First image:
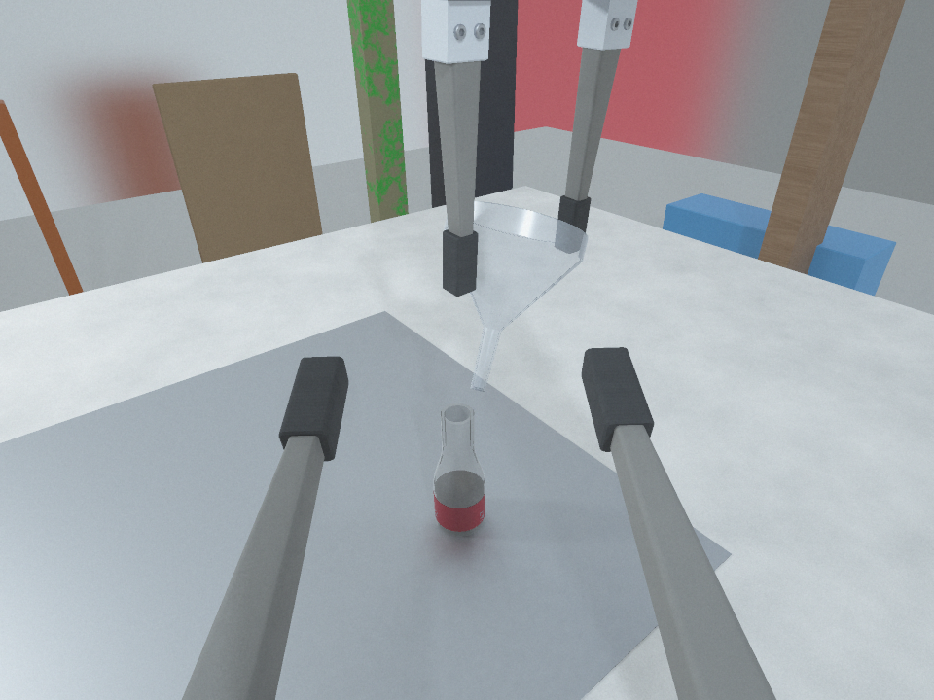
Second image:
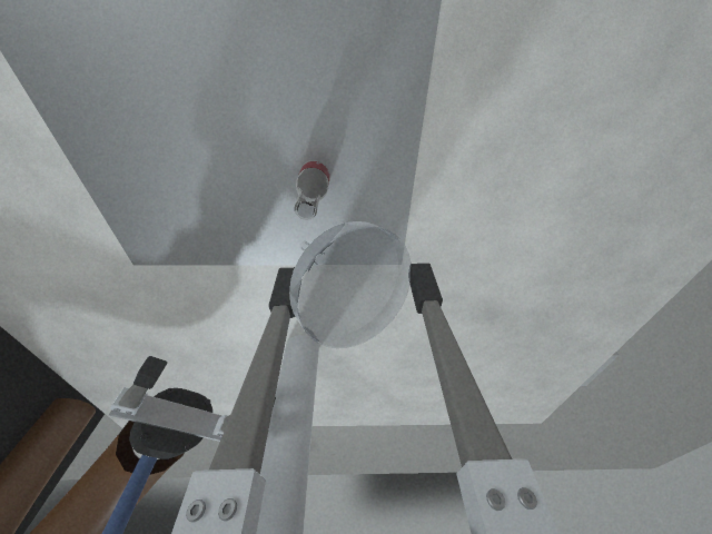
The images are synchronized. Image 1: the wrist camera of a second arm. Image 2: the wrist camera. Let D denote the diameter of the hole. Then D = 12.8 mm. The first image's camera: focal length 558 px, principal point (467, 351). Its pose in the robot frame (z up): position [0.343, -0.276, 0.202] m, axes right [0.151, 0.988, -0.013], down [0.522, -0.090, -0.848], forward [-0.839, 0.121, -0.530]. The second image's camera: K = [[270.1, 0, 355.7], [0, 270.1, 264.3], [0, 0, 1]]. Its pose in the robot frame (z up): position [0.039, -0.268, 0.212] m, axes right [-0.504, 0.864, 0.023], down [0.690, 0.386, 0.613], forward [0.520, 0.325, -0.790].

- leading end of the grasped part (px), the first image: (477, 389)
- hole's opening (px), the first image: (457, 413)
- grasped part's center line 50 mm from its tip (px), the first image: (504, 279)
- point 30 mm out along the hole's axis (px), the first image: (455, 361)
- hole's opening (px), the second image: (305, 210)
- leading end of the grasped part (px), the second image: (304, 245)
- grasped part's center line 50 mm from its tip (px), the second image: (336, 271)
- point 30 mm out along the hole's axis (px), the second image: (299, 231)
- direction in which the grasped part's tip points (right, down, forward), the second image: [-0.51, -0.34, 0.79]
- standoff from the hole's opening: 22.8 mm
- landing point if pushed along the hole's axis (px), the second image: (308, 228)
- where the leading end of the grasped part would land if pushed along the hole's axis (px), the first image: (477, 429)
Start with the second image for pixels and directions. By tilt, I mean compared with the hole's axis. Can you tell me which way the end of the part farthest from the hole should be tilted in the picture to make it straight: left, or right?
Left
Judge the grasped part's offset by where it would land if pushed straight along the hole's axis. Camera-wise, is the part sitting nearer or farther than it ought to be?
farther
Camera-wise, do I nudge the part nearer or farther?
nearer
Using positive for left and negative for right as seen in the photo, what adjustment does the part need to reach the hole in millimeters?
+4.9 mm
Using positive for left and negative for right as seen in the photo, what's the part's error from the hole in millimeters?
-4.9 mm
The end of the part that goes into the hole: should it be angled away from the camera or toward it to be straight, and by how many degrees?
Toward the camera, 23°
